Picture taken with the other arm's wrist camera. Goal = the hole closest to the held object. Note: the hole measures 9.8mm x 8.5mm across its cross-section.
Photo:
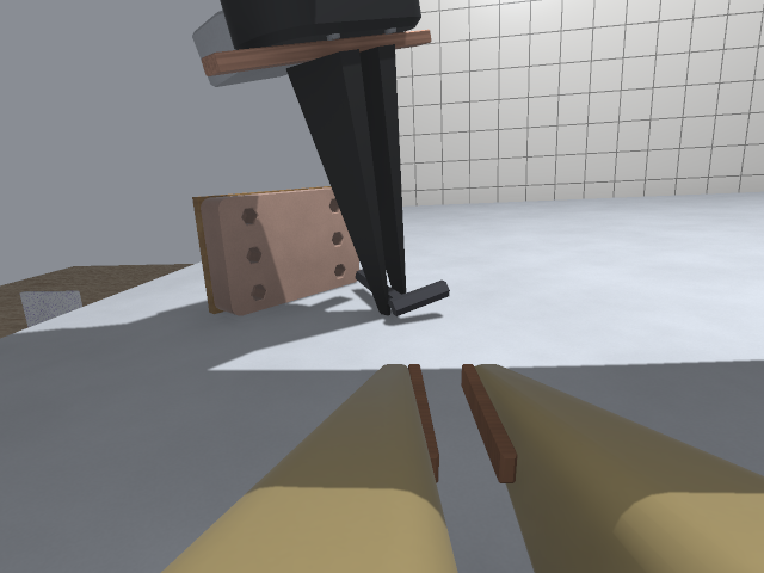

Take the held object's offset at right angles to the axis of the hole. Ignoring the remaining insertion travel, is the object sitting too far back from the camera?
Yes.

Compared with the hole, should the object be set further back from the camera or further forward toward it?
Further forward

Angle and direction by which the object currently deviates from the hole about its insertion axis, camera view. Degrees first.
13° counterclockwise

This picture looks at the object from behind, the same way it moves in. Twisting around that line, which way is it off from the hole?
Counterclockwise.

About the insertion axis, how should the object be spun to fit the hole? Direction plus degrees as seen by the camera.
CW 13°

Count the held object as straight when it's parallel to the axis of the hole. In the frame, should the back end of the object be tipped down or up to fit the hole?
up

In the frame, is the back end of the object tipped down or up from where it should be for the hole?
down

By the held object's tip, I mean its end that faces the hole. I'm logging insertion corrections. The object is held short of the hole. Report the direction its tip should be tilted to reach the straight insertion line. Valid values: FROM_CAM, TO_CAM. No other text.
TO_CAM
